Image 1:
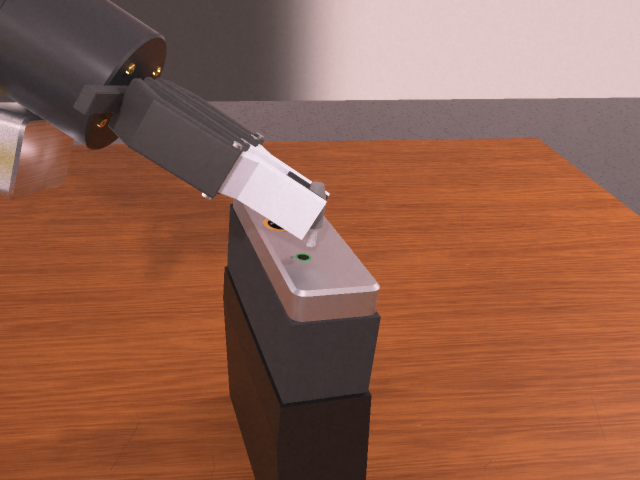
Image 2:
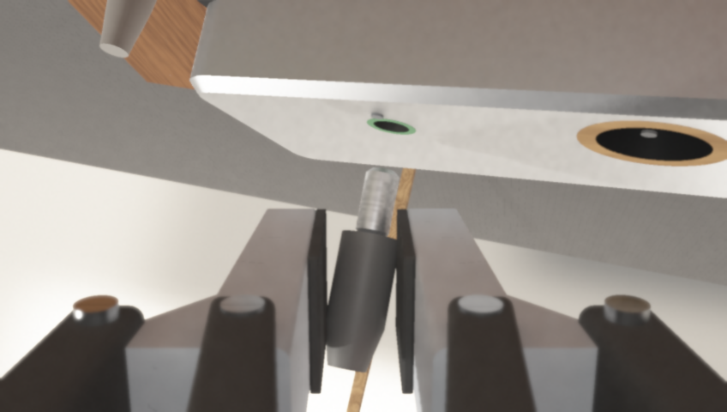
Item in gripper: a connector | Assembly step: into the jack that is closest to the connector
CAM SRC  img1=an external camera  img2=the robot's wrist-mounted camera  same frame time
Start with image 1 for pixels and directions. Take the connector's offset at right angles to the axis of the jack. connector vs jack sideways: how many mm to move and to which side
2.6 mm, left
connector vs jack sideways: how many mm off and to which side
2.6 mm, right
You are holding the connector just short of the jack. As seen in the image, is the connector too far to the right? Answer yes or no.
Yes
